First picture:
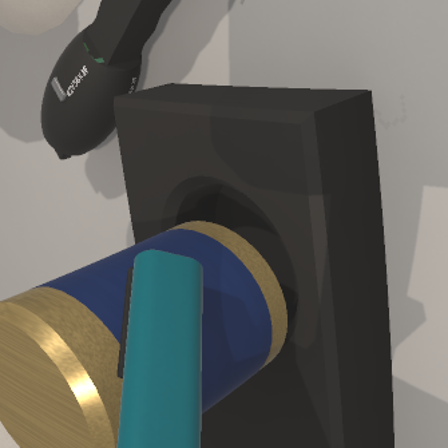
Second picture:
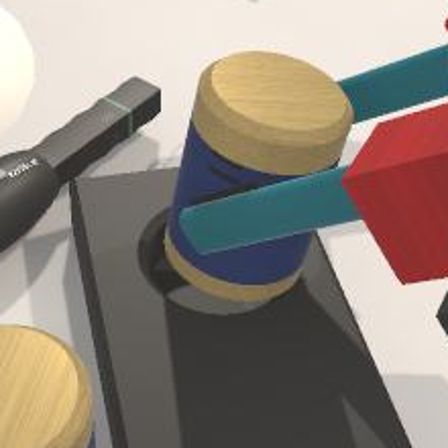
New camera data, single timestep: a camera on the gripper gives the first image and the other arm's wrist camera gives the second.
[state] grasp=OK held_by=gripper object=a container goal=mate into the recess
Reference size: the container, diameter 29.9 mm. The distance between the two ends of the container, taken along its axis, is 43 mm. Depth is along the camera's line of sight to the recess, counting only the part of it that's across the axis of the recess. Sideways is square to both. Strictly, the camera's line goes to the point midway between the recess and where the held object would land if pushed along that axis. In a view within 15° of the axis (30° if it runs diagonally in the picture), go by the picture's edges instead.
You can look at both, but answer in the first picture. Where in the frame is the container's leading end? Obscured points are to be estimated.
(223,294)

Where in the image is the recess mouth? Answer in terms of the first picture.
(223,269)

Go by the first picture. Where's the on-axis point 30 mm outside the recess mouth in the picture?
(84,332)

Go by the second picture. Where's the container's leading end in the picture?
(231,256)

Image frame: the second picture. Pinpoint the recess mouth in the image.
(219,251)

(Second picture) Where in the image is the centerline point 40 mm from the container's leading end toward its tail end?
(274,103)

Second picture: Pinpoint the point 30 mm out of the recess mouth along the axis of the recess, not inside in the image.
(228,146)

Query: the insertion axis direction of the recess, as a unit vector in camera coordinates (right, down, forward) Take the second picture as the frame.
[-0.06, 0.74, 0.68]

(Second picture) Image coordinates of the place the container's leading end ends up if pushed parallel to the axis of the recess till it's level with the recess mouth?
(231,263)

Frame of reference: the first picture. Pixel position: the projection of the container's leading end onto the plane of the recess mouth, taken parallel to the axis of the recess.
(232,289)

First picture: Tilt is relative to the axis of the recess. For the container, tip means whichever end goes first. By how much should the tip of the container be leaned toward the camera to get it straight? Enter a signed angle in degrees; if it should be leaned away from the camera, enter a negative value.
8.6°

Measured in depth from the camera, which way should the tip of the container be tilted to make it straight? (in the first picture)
Toward the camera

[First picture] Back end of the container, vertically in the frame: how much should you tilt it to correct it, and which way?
3.2°, up

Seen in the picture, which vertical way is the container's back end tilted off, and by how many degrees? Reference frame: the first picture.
Down, 3.2°

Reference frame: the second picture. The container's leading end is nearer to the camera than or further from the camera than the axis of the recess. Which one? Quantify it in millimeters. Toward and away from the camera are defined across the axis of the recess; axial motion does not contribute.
Nearer, 3 mm

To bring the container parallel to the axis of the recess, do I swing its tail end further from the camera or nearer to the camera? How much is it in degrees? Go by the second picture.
Nearer, 4.3°

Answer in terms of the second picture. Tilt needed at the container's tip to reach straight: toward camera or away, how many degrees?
Away, 4.3°

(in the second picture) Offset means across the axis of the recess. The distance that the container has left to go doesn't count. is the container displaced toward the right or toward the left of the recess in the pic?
toward the right
